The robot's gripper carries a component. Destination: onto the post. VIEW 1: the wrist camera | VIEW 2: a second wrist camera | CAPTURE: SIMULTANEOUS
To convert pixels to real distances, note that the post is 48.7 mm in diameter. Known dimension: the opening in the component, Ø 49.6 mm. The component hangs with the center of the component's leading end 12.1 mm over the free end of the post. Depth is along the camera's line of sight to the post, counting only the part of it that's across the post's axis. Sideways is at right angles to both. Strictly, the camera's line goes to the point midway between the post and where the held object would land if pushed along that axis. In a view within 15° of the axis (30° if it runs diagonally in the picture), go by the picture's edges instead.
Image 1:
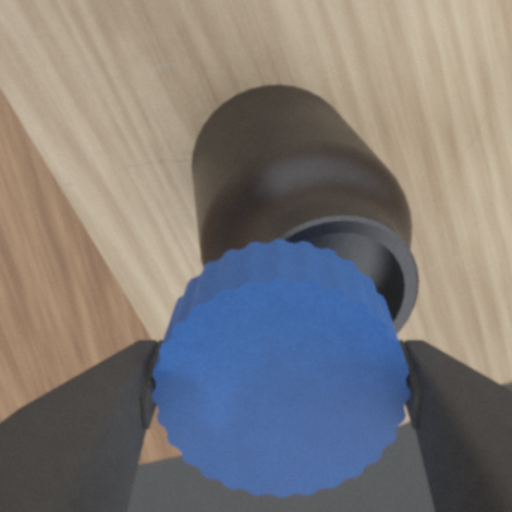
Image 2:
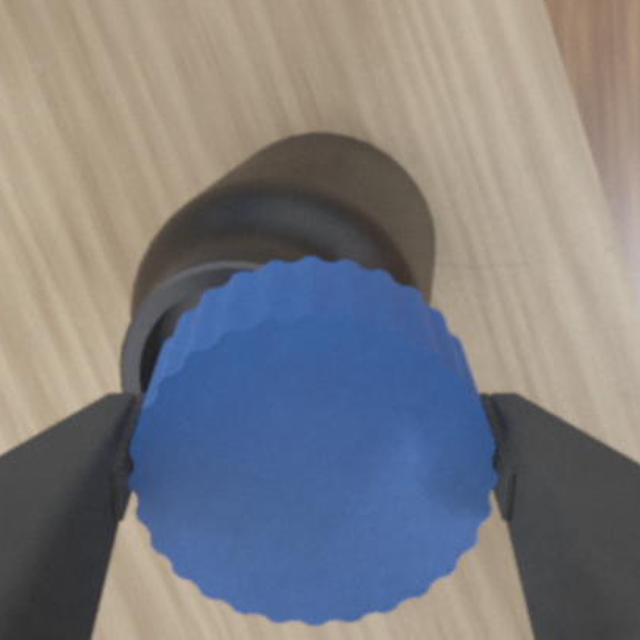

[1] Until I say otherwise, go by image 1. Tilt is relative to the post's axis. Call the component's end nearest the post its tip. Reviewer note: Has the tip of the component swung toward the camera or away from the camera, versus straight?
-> The tip has swung 9° away from the camera.
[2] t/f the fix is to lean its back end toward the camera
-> false
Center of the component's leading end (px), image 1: (280, 343)
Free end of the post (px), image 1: (333, 299)
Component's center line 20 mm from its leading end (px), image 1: (280, 392)
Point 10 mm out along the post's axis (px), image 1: (343, 321)
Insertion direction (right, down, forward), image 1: [-0.17, -0.42, 0.89]
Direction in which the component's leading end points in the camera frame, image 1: [0.00, -0.33, 0.94]
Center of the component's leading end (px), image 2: (312, 405)
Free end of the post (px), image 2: (239, 385)
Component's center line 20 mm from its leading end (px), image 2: (312, 477)
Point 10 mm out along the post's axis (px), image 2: (225, 409)
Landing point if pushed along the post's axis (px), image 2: (323, 376)
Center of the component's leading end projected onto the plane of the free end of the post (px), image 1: (273, 315)
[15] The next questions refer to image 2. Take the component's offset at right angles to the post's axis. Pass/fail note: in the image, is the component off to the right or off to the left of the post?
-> Off to the right
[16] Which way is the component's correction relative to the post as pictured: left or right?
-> Left
